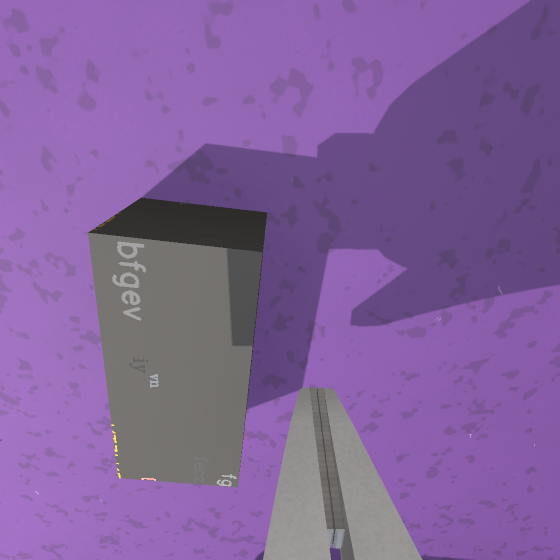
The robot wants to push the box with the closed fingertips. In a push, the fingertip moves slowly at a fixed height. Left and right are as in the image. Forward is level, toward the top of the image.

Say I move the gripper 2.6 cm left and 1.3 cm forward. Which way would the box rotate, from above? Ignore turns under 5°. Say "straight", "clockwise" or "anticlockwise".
anticlockwise

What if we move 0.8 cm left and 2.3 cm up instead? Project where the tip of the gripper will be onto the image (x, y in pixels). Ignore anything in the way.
[285, 477]

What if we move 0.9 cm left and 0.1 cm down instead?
[279, 391]

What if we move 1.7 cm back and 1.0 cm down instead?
[310, 413]
